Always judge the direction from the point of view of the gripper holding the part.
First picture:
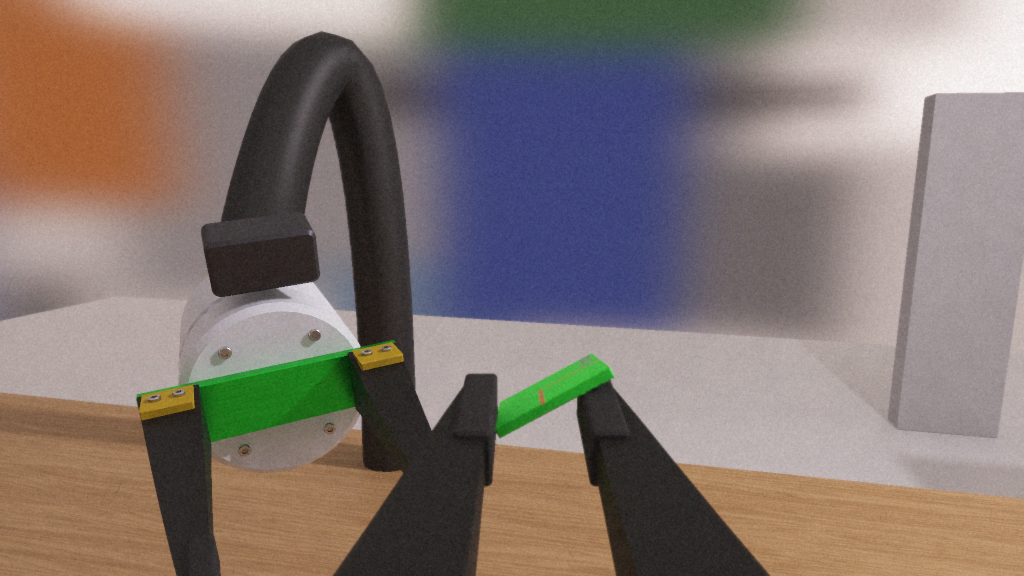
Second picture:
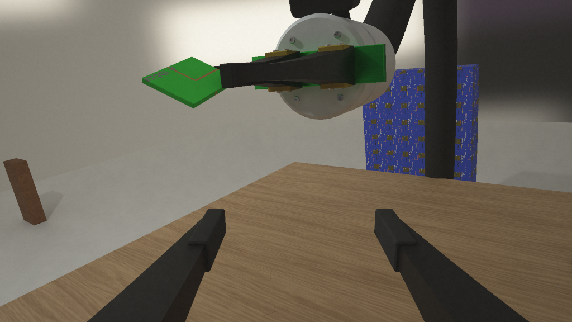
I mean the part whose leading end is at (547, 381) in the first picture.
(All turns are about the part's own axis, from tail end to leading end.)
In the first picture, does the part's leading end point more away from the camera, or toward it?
away

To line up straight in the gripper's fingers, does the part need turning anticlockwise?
no
